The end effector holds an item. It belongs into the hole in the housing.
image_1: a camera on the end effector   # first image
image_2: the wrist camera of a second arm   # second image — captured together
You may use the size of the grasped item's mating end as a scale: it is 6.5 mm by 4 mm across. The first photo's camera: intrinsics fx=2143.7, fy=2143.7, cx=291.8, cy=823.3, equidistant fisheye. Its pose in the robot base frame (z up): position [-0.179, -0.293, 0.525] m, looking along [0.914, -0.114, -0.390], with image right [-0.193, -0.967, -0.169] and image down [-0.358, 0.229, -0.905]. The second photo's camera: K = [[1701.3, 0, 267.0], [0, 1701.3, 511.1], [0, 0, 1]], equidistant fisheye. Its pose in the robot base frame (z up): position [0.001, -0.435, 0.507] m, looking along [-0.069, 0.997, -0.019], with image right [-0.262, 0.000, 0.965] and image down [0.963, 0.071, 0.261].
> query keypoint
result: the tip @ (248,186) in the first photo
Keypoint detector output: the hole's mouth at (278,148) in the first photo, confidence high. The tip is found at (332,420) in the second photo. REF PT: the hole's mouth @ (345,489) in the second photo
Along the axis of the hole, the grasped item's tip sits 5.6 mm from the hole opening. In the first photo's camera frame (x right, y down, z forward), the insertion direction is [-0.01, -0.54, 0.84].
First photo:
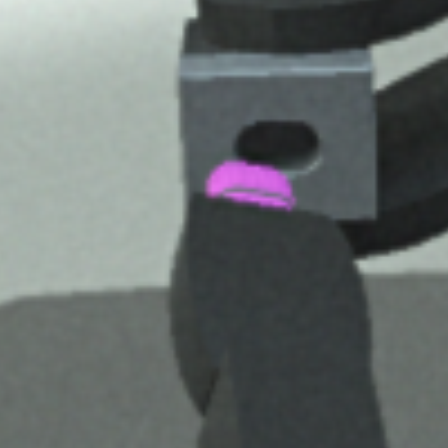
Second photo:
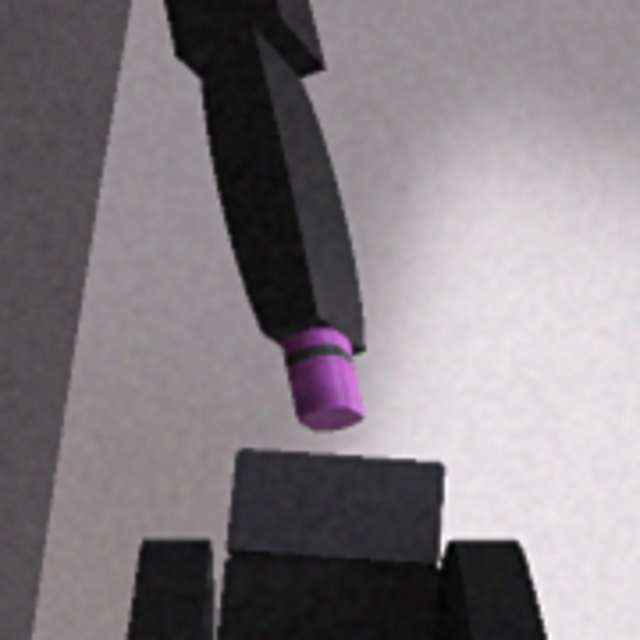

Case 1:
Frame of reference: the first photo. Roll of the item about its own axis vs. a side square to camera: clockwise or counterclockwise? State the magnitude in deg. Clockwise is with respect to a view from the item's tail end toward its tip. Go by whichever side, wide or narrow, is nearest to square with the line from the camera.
Clockwise, 22 degrees
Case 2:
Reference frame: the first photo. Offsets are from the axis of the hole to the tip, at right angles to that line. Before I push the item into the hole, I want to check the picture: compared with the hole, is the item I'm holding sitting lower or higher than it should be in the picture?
lower
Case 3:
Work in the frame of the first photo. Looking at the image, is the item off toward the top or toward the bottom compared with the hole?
It's off toward the bottom of the image.
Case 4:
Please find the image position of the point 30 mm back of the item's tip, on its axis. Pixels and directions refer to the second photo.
(247,40)
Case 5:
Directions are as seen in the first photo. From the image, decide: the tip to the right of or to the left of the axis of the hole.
Left
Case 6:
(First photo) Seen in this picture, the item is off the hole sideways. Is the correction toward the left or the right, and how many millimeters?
Toward the right, 2.3 mm
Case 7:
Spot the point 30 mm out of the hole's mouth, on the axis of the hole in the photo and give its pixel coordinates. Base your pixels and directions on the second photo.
(378,95)
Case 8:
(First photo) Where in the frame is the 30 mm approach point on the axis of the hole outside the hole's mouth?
(282,261)
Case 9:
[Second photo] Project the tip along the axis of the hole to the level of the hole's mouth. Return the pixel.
(325,498)
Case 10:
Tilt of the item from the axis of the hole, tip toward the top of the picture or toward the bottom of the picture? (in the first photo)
Up
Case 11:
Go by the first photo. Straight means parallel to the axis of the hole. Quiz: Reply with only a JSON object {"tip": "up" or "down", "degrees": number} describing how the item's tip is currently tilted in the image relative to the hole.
{"tip": "up", "degrees": 16}
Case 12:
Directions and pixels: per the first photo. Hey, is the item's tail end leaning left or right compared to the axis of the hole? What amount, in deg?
Right, 5 degrees
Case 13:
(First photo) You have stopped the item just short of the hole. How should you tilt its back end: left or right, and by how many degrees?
Left, 5°
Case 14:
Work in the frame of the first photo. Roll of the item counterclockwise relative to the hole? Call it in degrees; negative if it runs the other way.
-16
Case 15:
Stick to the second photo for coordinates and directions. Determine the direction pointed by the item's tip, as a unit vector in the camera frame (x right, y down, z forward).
[0.20, 0.96, -0.22]
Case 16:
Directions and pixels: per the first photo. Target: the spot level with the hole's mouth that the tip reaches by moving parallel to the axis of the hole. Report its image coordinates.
(249,167)
